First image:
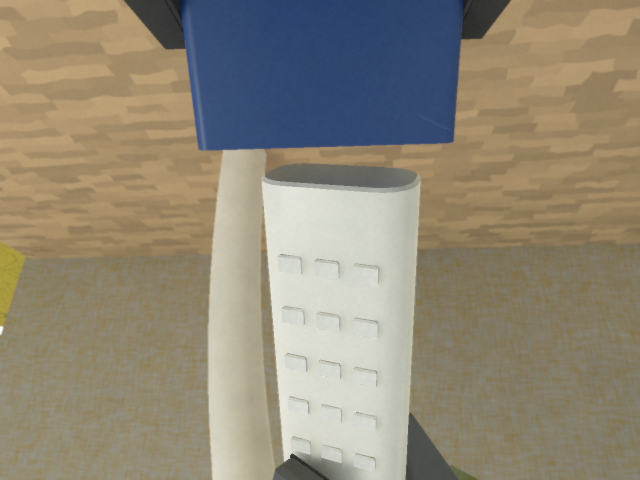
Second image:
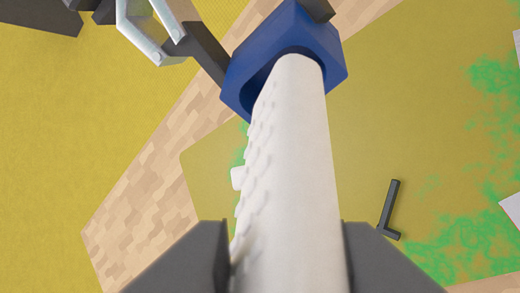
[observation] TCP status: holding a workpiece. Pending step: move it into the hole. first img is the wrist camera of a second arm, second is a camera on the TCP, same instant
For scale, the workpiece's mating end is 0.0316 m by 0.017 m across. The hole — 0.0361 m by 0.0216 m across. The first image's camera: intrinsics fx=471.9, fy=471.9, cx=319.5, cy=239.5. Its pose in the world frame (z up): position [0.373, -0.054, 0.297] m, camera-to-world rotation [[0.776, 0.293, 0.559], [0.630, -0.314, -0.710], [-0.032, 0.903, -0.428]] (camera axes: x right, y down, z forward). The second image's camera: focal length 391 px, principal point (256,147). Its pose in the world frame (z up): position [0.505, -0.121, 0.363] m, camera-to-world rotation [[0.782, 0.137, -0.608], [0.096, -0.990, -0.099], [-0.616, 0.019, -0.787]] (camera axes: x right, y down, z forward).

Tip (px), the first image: (339,174)
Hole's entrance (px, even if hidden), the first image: (325,133)
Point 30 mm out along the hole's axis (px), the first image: (328,273)
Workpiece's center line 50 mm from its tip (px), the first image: (342,378)
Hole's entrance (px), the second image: (281,86)
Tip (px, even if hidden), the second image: (286,93)
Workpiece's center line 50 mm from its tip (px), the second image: (283,190)
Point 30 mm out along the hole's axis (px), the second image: (278,132)
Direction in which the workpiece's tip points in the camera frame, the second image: [0.07, -0.62, 0.79]
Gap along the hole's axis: 8.1 mm
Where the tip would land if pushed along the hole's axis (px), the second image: (286,82)
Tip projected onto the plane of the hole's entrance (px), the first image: (338,133)
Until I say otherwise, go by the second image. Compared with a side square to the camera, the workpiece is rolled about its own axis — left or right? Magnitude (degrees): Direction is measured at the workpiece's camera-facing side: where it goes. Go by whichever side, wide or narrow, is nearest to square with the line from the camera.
Right, 25°
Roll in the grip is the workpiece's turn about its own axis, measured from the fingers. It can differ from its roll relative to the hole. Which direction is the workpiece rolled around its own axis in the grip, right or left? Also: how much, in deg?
Right, 26°
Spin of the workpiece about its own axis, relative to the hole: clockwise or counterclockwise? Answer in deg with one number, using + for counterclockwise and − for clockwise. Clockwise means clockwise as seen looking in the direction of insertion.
20
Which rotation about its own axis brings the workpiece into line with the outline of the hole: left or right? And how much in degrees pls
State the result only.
Right, 20°
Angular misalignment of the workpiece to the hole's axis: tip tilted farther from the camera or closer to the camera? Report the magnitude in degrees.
0°
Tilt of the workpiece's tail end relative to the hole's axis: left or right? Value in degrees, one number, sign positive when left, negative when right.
0
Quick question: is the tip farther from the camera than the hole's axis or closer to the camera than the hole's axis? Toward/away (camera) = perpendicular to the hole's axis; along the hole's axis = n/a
Closer
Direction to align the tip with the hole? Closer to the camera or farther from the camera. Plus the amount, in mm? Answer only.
Farther, 1.9 mm
